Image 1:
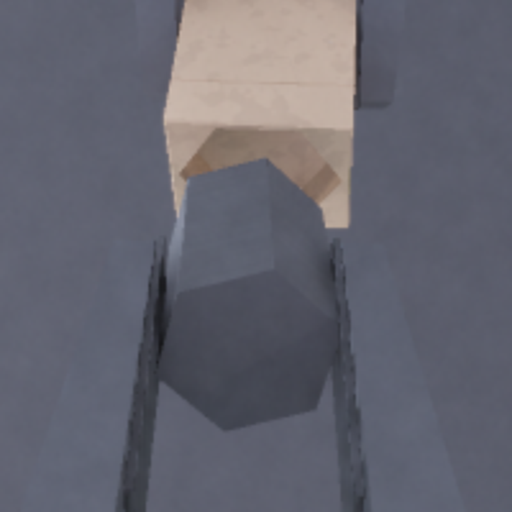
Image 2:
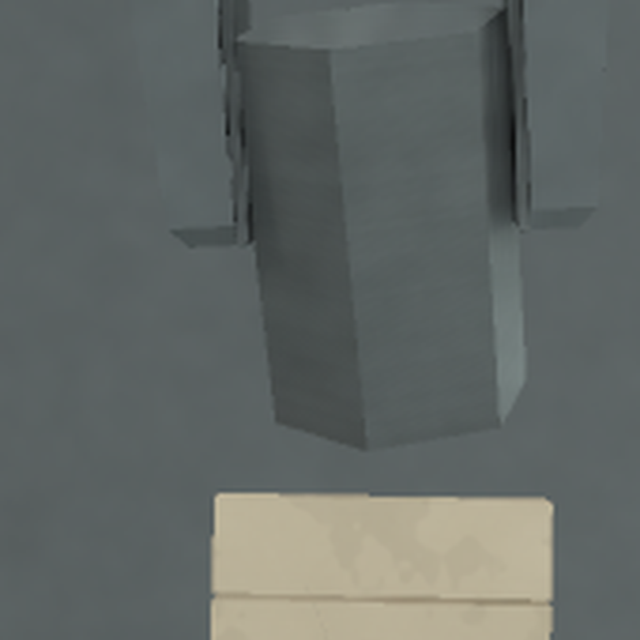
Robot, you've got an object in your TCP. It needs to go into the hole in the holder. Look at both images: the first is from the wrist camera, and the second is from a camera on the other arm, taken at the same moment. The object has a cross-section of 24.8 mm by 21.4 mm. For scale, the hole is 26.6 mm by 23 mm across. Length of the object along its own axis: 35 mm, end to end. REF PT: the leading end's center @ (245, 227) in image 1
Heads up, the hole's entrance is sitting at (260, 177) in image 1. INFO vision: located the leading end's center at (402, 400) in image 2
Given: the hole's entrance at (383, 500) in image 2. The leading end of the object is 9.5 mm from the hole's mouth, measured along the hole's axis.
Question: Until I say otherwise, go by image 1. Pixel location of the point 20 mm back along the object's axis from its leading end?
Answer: (247, 292)
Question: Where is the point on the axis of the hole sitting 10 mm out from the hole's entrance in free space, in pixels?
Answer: (255, 227)
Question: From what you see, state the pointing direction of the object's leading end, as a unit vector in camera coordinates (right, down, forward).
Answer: [-0.02, -0.35, 0.94]
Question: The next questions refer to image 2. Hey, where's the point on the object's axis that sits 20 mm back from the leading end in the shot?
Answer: (385, 194)
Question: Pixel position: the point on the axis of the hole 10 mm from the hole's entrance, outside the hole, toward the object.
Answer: (386, 394)
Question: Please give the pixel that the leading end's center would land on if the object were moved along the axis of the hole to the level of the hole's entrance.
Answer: (400, 500)
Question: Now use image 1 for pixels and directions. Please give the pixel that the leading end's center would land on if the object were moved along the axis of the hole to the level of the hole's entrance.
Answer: (250, 180)
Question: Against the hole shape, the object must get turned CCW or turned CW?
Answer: CW
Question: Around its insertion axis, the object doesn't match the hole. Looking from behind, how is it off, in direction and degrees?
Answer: Counter-clockwise by 14°
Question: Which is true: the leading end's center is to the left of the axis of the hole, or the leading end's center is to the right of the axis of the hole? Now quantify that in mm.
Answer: 1 mm left
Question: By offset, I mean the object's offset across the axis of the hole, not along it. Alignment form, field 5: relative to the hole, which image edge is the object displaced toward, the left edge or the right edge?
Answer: Left edge
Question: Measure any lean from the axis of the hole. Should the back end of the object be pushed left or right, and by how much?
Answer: Left, 3°
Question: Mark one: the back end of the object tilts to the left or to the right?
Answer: right
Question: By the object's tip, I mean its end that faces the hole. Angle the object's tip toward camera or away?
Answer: toward
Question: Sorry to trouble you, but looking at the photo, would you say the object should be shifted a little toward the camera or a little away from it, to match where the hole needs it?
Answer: toward
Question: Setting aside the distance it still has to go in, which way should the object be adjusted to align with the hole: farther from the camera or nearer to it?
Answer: Nearer
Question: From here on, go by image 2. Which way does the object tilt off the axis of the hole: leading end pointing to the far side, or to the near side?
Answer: far side
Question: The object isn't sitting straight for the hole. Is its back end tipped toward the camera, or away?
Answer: Toward
